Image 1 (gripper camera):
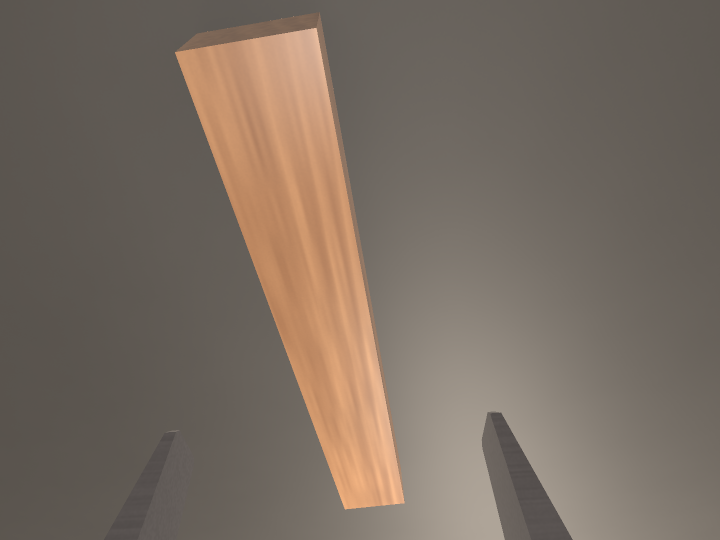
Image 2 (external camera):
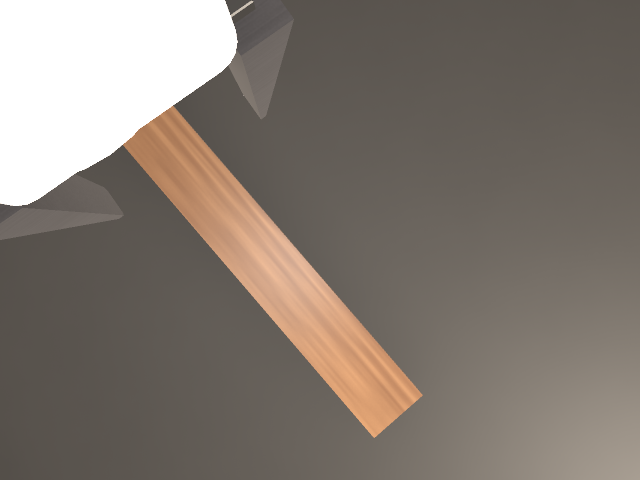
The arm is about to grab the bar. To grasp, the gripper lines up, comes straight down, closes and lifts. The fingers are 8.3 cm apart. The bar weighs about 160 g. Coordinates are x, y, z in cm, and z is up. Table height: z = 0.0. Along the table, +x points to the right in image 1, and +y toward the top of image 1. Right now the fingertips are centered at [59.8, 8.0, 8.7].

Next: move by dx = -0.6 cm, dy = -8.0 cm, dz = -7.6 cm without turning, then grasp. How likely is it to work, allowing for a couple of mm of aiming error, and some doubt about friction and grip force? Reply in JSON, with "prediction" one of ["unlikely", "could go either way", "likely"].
{"prediction": "likely"}

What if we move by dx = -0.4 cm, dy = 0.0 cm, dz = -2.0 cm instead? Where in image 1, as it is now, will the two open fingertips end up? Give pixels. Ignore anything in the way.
[190, 384] and [454, 368]

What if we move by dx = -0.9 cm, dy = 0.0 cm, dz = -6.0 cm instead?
[203, 300] and [420, 287]

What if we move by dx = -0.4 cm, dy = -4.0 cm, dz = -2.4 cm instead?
[219, 442] and [439, 429]

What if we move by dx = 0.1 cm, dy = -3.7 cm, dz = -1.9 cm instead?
[227, 450] and [455, 436]
